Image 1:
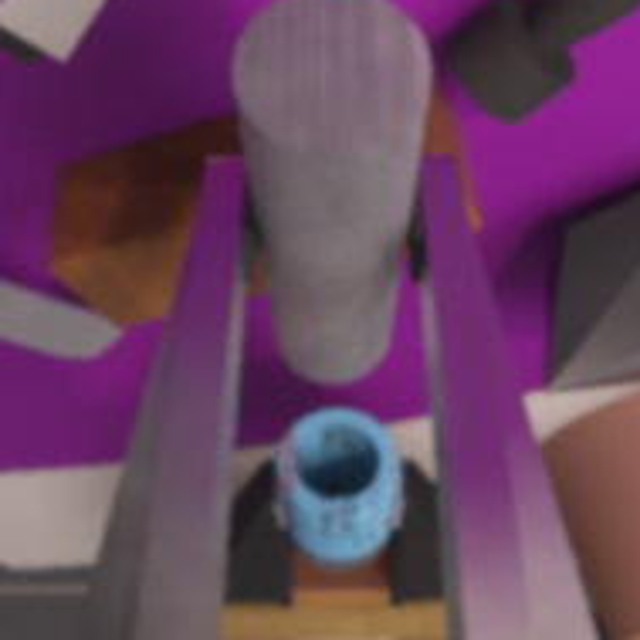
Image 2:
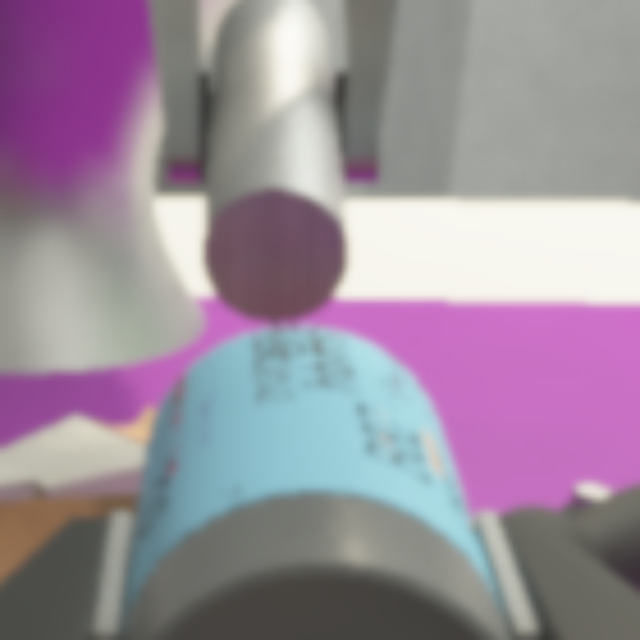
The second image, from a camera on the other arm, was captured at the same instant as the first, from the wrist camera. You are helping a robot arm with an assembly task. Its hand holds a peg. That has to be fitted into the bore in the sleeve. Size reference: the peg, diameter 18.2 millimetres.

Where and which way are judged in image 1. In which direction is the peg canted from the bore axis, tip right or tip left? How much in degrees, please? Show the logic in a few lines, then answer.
Tip at [333, 330]
50 mm back along its center line: [332, 207]
If it were straight, that would be at [327, 143]
The difference has a component of 3.4 px right
At about 8.33 px/mm, that's 3.4 / 8.33 = 0.4 mm
Its back end leans asin(0.4 / 50) = 0° that way
Answer: 0°
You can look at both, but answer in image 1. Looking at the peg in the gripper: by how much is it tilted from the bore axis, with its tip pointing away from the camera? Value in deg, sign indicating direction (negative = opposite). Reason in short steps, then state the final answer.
Tip at [333, 330]
50 mm back along its center line: [332, 207]
If it were straight, that would be at [327, 143]
The difference has a component of 60.7 px towards the camera
At about 6.61 px/mm, that's 60.7 / 6.61 = 9.2 mm
Its back end leans asin(9.2 / 50) = 11° that way, so its tip points away from the camera
Answer: 11
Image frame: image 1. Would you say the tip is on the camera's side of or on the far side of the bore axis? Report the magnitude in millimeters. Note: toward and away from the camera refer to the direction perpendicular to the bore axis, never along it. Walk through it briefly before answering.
Image 1: tip at [333, 330], bore at [337, 461]
Image 2: tip at [275, 257], bore at [294, 469]
Let g be the gap along the axis, d the offset away from image 1's camera, and s the offset to the right in image 1
s ≈ 0.0 mm
In image 1 it looks 21.7 mm out along the axis: 0.35 g + 0.94 d = 21.7
In image 2 it looks 26.0 mm out along the axis: 0.36 g - 0.93 d - 0.12 s = 26.0
Solving: g = 67.2 mm, d = -1.9 mm
Answer: Camera's side, 1.9 mm
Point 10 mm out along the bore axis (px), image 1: [336, 445]
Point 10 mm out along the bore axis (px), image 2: [290, 430]
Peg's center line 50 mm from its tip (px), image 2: [272, 113]
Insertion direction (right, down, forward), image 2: [0.00, 0.33, -0.95]
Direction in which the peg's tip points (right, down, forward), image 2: [-0.01, 0.49, -0.87]
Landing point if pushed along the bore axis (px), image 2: [295, 448]
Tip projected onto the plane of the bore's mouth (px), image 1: [337, 469]
